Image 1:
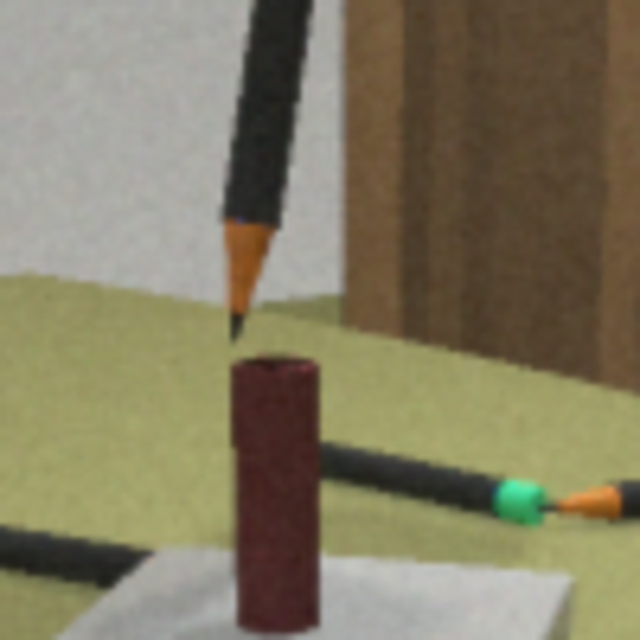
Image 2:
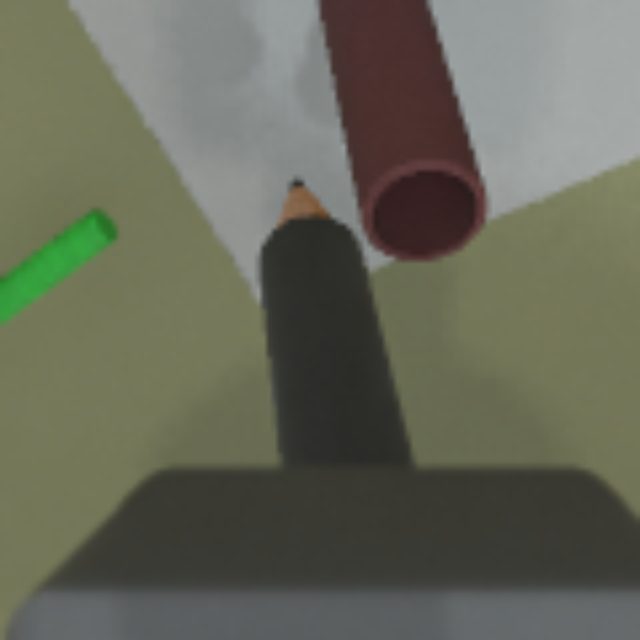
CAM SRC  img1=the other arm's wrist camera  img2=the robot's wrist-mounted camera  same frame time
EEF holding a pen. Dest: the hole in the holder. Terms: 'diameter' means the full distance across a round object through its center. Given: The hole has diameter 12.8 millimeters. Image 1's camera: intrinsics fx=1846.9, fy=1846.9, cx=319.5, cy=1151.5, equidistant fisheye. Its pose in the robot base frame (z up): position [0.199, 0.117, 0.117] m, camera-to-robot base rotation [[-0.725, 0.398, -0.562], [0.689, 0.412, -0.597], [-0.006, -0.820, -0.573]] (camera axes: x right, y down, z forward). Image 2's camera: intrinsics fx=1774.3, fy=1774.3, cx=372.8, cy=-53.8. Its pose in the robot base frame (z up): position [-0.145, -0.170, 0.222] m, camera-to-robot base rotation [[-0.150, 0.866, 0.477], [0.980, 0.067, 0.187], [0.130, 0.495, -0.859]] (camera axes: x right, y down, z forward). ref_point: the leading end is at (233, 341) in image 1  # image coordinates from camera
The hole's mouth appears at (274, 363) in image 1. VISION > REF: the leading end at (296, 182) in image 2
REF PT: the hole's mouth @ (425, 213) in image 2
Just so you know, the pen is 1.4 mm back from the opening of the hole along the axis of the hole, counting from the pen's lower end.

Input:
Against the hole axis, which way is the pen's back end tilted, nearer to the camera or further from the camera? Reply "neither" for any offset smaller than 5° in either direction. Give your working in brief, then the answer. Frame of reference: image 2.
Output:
If it were straight, the pen would be seen about 38° from end-on
It's seen about 23° from end-on
Its back end leans 38 - 23 = 15° nearer to the camera, so its leading end points further from the camera
Answer: Nearer
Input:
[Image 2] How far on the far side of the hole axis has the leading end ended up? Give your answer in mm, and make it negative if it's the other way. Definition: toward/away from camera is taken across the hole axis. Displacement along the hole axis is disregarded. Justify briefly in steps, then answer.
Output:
Image 2: leading end at (296, 182), hole at (425, 213)
Image 1: leading end at (233, 341), hole at (274, 363)
Let g be the gap along the axis, d the offset away from image 2's camera, and s the offset to the right in image 2
s ≈ -14.0 mm
In image 2 it looks -7.0 mm out along the axis: 0.64 g + 0.77 d + 0.04 s = -7.0
In image 1 it looks 4.1 mm out along the axis: 0.98 g - 0.16 d - 0.09 s = 4.1
Solving: g = 1.3 mm, d = -9.5 mm
Answer: -9.5
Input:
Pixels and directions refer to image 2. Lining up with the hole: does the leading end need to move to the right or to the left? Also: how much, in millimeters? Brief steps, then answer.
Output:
Leading end at (296, 182), hole at (425, 213)
Gap along the axis ≈ 1.4 mm
Pushed straight in, it lands at (295, 175)
Its miss has a component of 119.3 px to the left
Scale that way ≈ 8.51 px/mm
Offset = 119.3 / 8.51 = 14.0 mm
Answer: 14.0 mm right
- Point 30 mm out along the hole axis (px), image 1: (272, 194)
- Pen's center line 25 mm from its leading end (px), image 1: (252, 208)
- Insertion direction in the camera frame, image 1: [0.01, 0.82, 0.57]
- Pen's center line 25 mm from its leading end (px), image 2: (313, 277)
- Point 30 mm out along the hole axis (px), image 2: (469, 392)
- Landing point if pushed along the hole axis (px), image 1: (233, 348)
